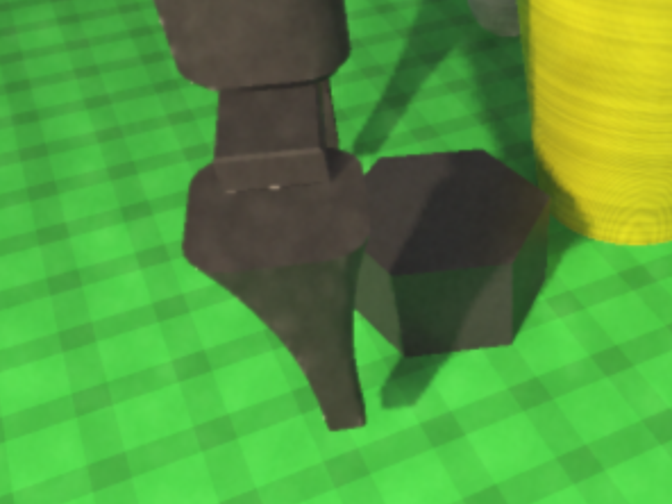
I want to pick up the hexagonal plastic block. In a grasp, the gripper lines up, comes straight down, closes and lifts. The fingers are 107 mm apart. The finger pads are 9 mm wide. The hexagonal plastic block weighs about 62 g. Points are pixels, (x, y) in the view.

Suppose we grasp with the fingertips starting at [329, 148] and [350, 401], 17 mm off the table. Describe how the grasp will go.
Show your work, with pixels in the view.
Way in: clear.
The fingers overlap it by 13 mm from their tips.
They meet a corner or a slope.
That's too steep for friction to hold.
Answer: It slips out as the fingers close.
